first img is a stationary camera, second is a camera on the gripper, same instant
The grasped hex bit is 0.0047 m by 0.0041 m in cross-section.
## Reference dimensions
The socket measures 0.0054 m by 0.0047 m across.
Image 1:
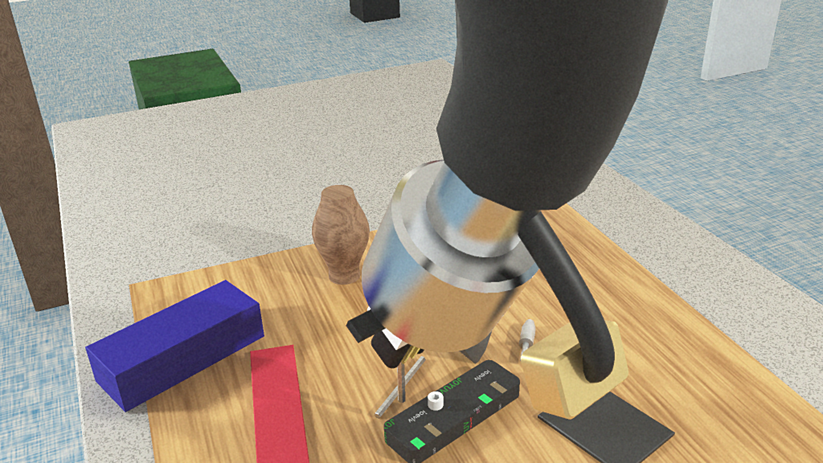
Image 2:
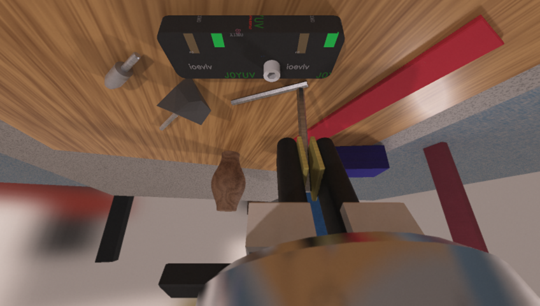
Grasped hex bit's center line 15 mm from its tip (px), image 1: (401, 381)
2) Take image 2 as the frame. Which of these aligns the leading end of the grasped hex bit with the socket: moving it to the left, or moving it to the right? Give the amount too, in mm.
15.8 mm left
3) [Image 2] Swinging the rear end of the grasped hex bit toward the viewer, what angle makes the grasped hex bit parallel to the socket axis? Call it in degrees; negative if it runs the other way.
0
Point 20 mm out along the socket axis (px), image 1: (435, 371)
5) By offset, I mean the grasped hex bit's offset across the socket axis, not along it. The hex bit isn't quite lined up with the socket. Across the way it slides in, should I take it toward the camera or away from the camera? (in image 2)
toward
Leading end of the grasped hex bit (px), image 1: (401, 400)
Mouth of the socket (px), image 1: (435, 396)
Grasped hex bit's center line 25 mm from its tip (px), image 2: (302, 126)
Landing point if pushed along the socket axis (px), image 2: (300, 89)
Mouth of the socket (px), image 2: (271, 75)
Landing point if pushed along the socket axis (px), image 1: (401, 400)
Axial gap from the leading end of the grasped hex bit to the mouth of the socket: 0.2 mm
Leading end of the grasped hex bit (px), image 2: (300, 89)
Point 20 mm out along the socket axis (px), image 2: (272, 106)
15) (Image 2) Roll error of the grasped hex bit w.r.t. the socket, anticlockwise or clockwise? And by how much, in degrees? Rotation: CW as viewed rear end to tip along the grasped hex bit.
Hard to tell from this view: probably between 13° clockwise and 22° anticlockwise. A closer look or another angle would help.
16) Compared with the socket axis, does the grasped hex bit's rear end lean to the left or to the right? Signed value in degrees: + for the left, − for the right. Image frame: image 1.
0
